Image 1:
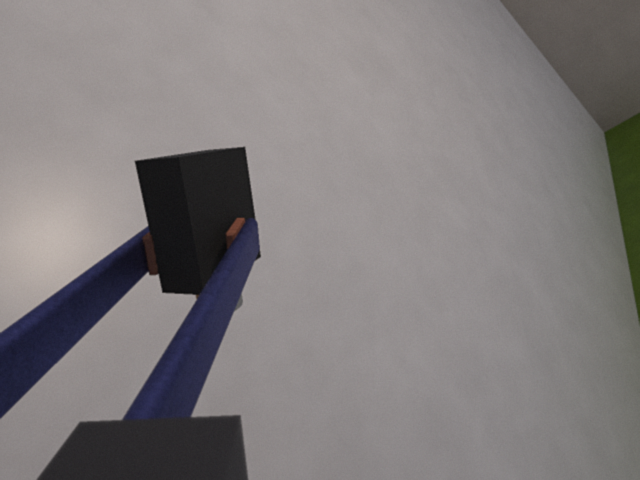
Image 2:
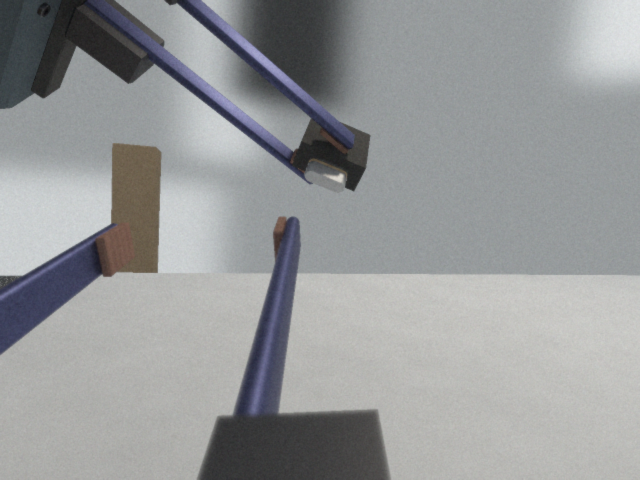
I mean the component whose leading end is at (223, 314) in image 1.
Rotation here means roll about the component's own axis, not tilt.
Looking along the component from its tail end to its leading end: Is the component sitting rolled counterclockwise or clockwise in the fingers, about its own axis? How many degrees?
clockwise, 20.2 deg
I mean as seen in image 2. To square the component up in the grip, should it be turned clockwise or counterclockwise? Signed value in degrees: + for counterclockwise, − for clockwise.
-20.2
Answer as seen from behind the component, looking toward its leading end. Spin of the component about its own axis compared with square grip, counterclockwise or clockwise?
clockwise
